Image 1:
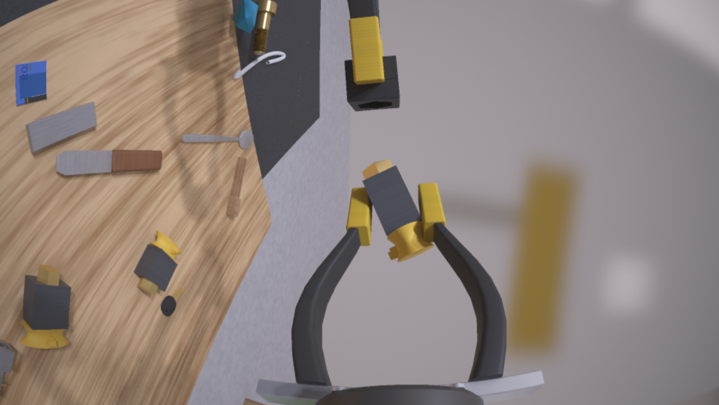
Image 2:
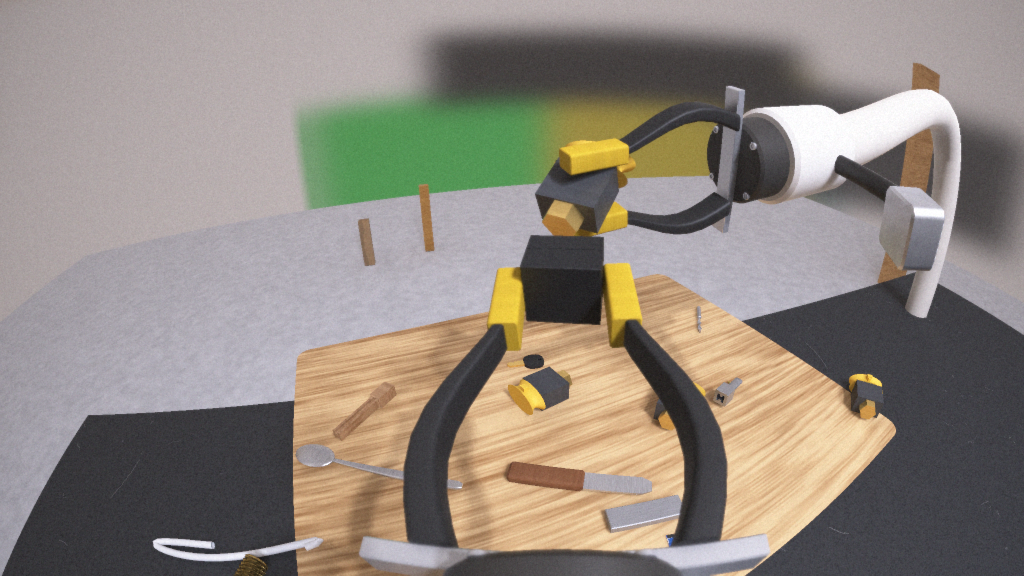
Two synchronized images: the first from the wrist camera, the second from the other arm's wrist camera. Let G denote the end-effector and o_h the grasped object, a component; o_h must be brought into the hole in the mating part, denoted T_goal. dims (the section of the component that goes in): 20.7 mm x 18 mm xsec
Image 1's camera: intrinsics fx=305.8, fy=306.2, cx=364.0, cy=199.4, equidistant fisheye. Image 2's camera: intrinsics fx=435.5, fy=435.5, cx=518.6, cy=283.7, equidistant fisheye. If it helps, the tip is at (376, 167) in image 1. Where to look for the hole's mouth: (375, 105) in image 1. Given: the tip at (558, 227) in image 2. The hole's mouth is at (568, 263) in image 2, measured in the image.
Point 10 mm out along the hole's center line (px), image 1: (376, 122)
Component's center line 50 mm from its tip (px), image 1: (411, 244)
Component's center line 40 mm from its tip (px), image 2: (588, 175)
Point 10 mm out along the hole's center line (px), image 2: (570, 250)
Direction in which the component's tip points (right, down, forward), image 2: [-0.47, 0.79, -0.39]
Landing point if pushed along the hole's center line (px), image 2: (548, 267)
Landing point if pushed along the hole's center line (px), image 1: (372, 108)

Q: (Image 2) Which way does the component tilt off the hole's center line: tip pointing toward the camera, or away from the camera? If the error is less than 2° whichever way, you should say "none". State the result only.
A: Away

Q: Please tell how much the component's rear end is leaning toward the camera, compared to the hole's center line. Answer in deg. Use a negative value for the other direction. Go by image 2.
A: 26

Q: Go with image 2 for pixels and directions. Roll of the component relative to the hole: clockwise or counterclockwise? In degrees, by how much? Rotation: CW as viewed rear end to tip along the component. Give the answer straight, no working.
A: 0°

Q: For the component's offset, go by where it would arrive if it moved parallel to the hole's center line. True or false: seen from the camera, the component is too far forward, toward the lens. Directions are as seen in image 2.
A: False

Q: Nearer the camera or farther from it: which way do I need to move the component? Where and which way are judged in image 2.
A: Nearer the camera.

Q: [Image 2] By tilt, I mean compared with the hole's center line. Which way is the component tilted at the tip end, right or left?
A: Left

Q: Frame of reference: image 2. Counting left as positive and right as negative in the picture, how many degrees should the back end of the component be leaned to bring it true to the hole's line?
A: 14°

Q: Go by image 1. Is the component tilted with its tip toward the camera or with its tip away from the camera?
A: It's tilted 22° with its tip away from the camera.
